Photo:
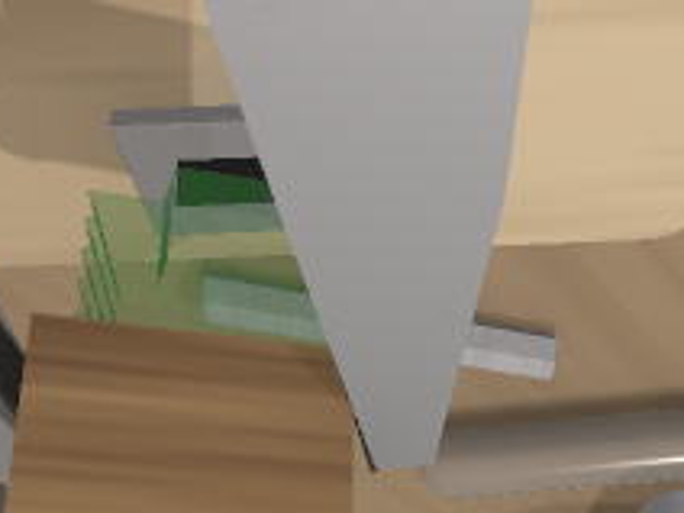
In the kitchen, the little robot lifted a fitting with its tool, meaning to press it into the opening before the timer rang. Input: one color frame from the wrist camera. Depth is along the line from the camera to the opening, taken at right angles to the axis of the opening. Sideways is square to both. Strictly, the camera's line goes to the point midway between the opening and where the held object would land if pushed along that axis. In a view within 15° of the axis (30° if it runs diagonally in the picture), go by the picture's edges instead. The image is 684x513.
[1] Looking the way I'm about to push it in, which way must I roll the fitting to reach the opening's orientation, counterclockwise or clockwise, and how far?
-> Counterclockwise, 14°.

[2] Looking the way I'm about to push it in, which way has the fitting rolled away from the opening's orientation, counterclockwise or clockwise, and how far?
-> Clockwise, 14°.

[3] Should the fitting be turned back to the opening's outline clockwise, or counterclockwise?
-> counterclockwise

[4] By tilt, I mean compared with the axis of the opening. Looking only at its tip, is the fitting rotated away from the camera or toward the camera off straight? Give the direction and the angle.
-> Toward the camera, 7°

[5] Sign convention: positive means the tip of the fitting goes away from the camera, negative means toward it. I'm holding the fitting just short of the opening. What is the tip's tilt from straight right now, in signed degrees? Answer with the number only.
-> -7

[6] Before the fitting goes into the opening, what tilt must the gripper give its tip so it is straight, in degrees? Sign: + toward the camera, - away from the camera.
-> -7°

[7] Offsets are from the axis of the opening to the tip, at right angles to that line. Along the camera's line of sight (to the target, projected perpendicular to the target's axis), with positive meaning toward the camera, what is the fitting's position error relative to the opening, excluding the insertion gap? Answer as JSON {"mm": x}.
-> {"mm": 7}

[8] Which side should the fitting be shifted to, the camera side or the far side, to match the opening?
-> The far side, 7 mm.

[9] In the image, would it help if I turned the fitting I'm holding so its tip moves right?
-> Yes

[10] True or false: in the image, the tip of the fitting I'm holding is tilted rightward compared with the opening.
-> False

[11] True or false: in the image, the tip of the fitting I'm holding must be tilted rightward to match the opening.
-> True
